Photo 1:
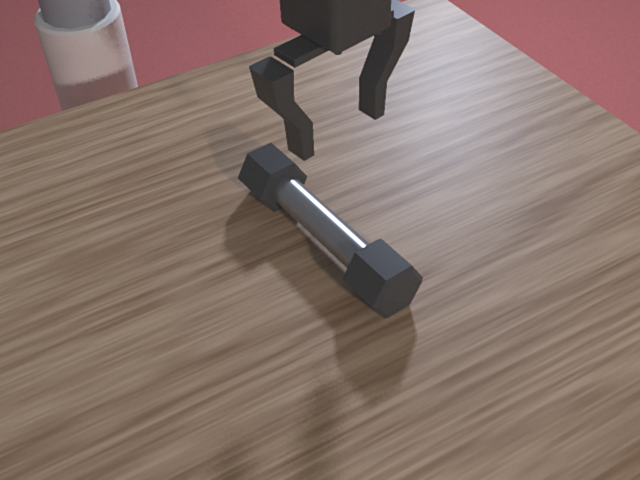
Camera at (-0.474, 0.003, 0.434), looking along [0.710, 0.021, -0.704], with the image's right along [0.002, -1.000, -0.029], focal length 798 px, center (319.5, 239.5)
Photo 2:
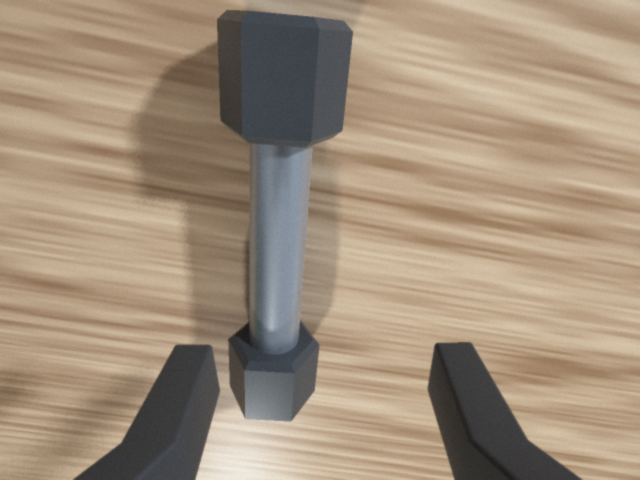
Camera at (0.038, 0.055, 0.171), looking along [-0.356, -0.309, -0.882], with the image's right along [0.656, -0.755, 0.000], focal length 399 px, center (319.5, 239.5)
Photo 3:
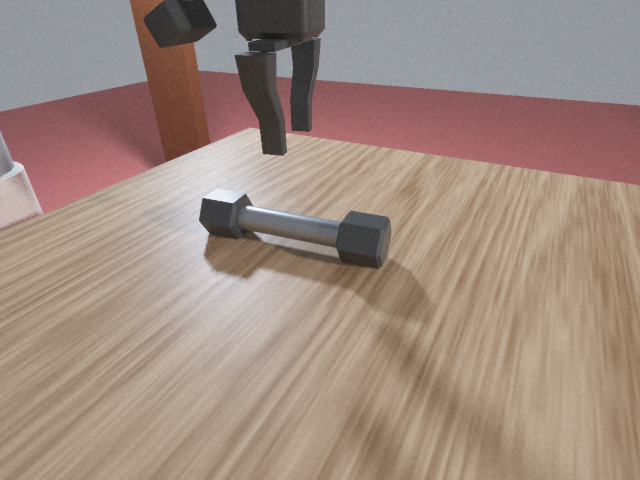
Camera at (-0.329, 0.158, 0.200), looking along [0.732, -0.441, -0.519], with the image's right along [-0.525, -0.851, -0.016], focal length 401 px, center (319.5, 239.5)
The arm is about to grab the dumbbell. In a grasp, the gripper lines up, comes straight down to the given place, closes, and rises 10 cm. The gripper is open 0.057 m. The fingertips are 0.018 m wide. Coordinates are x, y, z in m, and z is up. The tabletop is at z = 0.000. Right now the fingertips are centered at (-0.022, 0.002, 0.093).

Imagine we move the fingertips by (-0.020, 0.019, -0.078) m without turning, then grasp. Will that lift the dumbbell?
Yes

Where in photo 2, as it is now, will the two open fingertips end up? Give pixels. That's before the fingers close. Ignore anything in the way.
(196, 240) and (325, 239)

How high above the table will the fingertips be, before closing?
0.016 m

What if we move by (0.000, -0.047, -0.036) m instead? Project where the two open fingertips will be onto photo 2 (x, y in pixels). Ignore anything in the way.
(341, 357) and (490, 355)

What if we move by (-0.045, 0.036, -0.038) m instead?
(87, 311) and (244, 309)

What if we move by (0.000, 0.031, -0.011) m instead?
(130, 283) and (343, 281)
